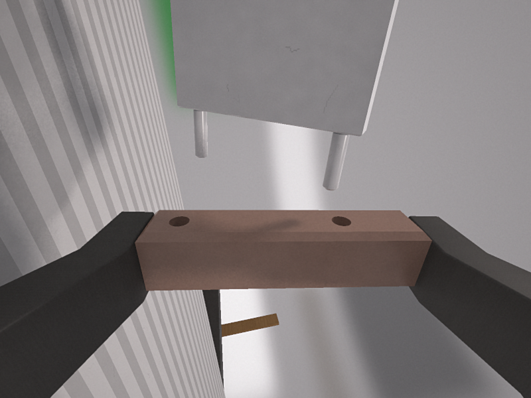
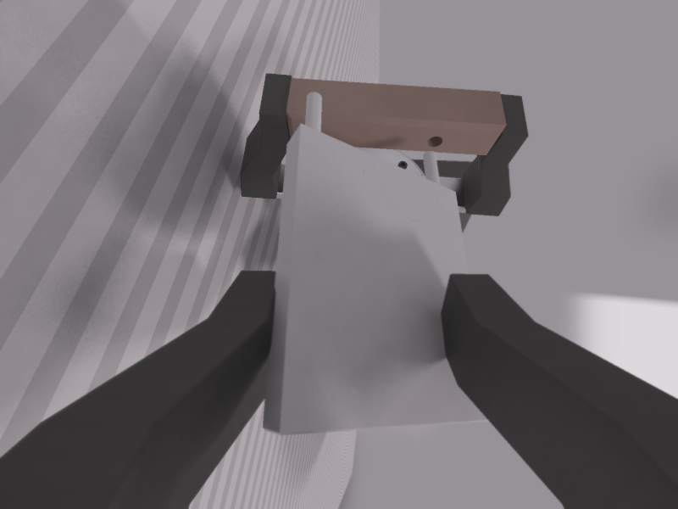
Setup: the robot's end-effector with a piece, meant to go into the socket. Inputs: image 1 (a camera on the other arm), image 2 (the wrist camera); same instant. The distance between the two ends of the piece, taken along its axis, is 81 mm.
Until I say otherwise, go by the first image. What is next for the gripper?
Tilt the piece's back end 3° left, pivoting on its tip. Turn it 30° counterclockwise, as seen from its back end. Shift the piece 1.2 mm right and 14.0 mm towards the camera. Then slide it straight in.
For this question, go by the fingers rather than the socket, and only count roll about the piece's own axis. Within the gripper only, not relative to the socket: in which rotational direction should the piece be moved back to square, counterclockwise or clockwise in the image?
Counterclockwise
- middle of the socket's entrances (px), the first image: [261, 221]
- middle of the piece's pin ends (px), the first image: [258, 170]
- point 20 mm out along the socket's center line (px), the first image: [264, 147]
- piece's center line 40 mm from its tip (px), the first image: [270, 9]
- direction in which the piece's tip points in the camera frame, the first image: [-0.08, 0.90, 0.43]
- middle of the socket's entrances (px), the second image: [374, 137]
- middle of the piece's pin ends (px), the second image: [377, 128]
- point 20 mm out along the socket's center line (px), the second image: [373, 184]
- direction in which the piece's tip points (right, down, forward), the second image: [0.01, -0.92, 0.39]
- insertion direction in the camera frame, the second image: [0.05, -0.92, 0.39]
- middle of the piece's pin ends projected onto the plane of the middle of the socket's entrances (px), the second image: [378, 105]
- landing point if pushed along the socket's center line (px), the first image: [258, 198]
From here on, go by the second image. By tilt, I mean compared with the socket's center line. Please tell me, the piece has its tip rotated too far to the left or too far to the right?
Too far to the left.
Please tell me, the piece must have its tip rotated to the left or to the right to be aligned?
To the right.
